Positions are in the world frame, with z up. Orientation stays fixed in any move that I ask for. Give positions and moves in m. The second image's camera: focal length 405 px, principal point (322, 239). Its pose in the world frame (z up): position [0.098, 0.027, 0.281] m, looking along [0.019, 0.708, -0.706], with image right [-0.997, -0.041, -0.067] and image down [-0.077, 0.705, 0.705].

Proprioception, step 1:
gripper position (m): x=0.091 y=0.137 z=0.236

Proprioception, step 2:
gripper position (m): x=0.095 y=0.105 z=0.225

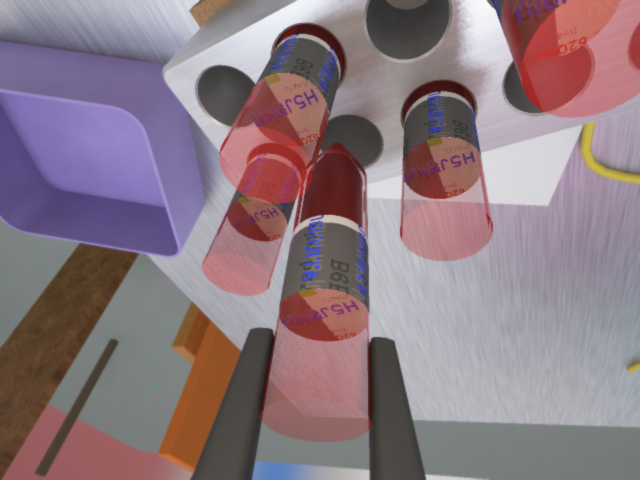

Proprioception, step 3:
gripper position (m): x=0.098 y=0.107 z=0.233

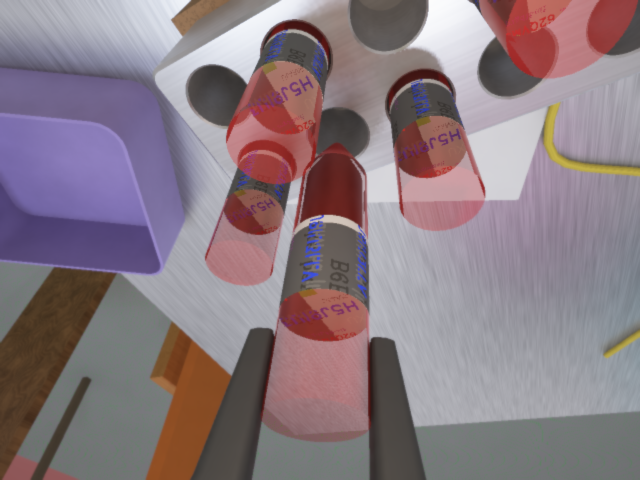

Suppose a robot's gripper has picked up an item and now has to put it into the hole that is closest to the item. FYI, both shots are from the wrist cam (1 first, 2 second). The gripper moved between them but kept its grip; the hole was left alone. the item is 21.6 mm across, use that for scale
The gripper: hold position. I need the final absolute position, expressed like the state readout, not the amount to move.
x=0.098 y=0.107 z=0.233
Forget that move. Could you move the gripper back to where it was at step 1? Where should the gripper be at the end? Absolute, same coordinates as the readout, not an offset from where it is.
x=0.091 y=0.137 z=0.236
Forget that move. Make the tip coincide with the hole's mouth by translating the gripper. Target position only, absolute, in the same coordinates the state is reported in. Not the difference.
x=0.098 y=0.107 z=0.225
